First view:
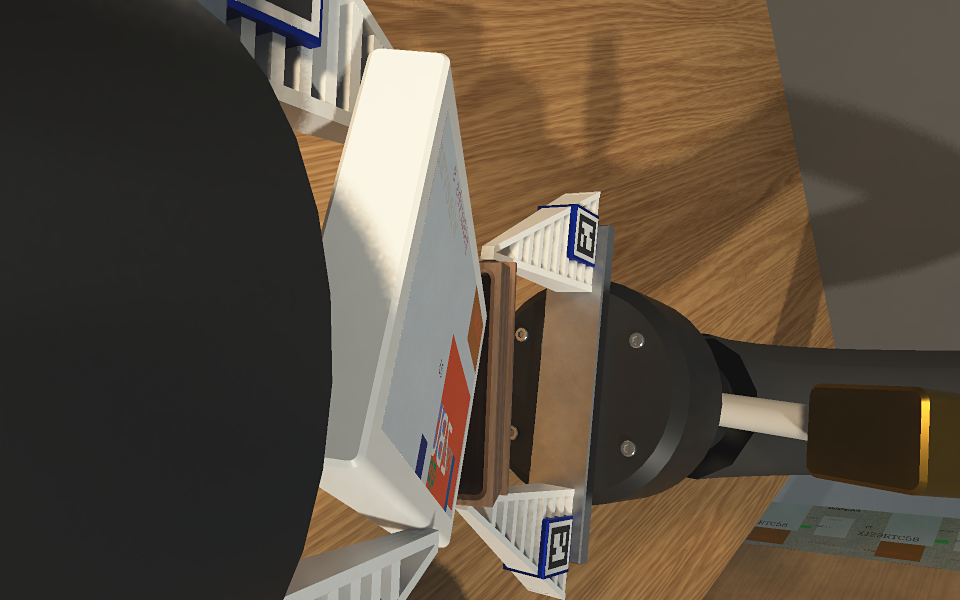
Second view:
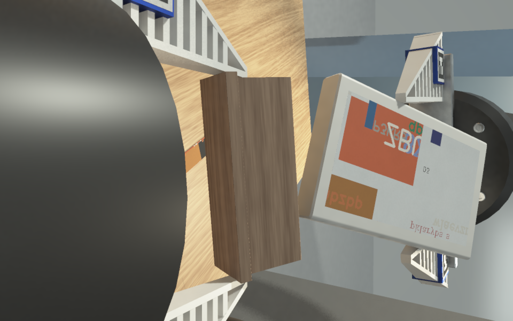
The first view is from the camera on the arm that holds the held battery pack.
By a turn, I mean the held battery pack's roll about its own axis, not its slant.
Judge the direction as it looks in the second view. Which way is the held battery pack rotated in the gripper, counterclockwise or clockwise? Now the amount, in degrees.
5° counterclockwise
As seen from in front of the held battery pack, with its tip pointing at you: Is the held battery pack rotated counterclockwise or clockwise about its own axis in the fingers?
counterclockwise
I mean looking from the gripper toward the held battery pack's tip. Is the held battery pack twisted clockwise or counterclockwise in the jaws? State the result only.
clockwise
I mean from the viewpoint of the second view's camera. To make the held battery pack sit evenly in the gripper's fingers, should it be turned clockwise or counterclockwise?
clockwise
